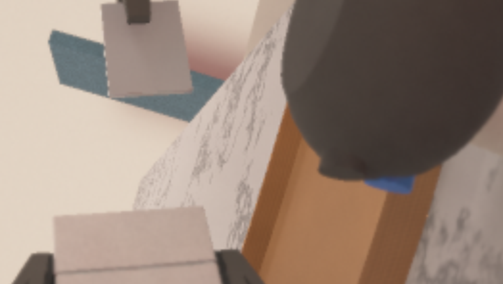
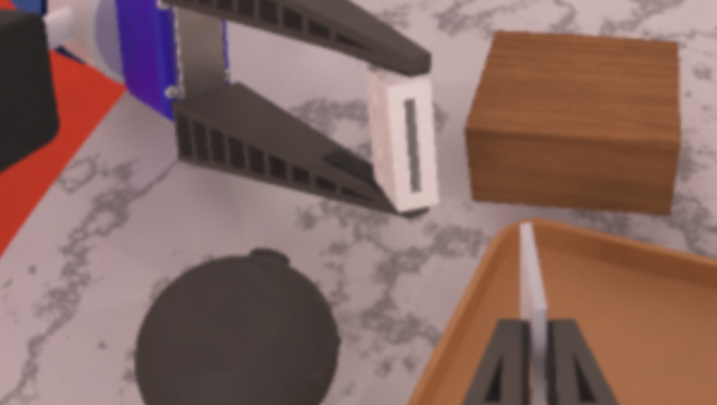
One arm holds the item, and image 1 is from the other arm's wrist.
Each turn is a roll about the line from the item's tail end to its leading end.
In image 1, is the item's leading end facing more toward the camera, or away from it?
Toward
